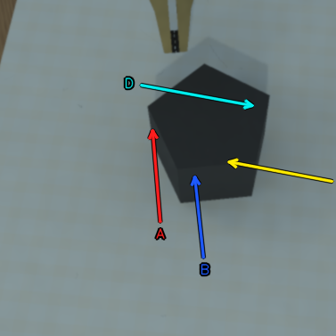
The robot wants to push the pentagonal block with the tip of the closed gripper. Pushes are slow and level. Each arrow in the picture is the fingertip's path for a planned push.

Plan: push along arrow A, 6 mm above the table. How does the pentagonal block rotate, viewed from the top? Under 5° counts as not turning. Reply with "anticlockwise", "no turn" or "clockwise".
clockwise
